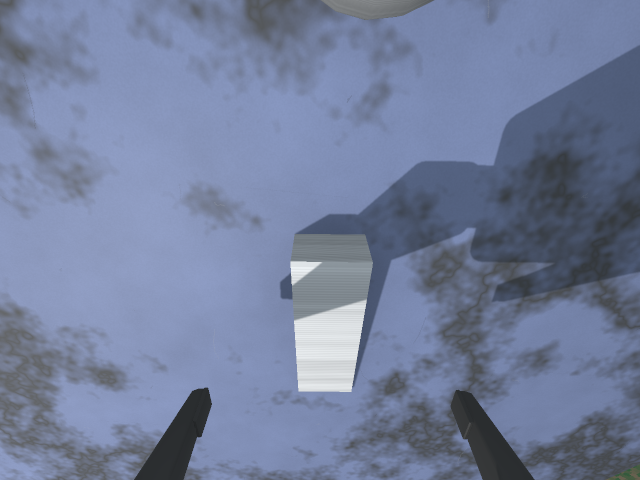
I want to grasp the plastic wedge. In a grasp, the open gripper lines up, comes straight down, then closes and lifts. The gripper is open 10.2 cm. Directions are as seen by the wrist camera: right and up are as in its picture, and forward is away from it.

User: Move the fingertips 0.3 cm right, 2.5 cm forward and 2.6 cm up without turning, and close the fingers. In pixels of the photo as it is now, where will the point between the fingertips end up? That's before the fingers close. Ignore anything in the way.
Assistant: (336, 319)

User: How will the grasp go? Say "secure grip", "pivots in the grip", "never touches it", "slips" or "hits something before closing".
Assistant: secure grip
